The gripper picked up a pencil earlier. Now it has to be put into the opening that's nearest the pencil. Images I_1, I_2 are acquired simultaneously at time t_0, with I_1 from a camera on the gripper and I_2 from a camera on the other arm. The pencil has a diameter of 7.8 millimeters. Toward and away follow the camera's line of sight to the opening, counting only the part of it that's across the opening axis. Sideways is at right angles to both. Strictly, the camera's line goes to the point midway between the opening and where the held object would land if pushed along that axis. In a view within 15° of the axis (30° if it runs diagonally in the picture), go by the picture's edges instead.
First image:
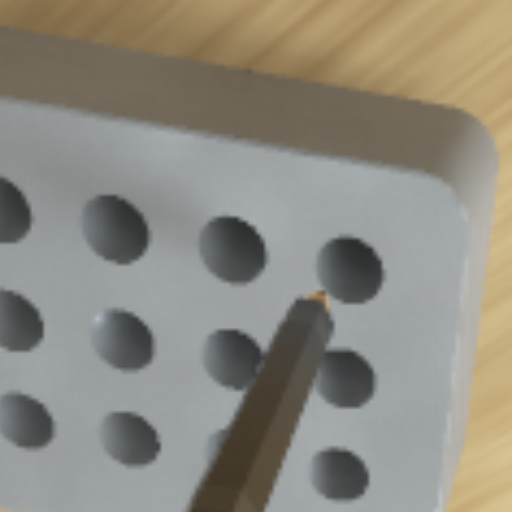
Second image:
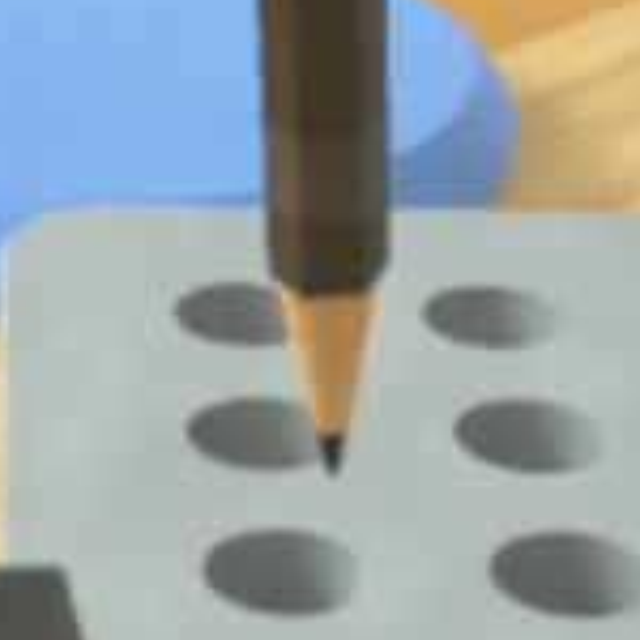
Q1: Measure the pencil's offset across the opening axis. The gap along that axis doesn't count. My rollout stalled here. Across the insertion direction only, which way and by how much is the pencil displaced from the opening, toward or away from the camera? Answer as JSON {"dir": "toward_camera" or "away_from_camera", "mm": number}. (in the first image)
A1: {"dir": "away_from_camera", "mm": 2.6}
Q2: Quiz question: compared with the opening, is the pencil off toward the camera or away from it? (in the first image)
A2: Away from it
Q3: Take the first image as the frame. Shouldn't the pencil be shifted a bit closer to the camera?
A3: Yes
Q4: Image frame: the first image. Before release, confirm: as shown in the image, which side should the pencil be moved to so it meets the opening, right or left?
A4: Right
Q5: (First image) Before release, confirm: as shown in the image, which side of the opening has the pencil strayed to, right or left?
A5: Left
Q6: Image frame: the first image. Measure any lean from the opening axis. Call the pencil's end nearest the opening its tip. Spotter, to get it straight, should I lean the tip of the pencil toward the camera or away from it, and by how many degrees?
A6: Toward the camera, 7.8°
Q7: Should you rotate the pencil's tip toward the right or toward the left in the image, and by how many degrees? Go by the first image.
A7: Toward the right, 2.3°
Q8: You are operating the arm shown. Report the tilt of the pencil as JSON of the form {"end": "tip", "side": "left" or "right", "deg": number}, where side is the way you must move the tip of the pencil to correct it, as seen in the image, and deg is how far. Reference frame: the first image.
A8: {"end": "tip", "side": "right", "deg": 2.3}
